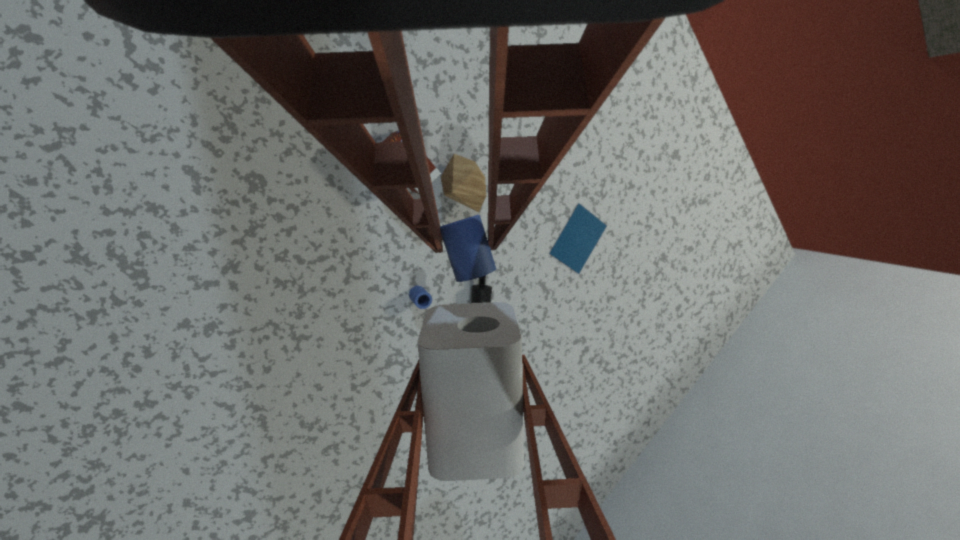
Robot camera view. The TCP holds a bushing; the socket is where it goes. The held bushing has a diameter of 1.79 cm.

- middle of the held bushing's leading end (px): (476, 274)
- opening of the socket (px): (478, 324)
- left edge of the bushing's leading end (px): (456, 281)
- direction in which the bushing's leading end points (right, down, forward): [0.30, 0.95, 0.13]
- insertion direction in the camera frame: [0.04, 0.97, 0.25]
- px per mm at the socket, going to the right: 2.3
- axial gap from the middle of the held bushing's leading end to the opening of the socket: 21 mm
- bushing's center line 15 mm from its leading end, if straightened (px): (474, 239)
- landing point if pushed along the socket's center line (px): (478, 321)
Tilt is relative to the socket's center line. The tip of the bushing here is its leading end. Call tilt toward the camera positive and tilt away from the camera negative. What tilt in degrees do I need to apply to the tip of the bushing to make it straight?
-6°
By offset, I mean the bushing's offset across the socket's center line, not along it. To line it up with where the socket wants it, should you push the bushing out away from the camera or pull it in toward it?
Pull in
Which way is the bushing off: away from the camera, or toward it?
away
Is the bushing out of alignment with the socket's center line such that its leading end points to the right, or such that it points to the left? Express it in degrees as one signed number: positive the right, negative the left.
15
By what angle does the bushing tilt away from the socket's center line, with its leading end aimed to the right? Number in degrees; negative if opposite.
15
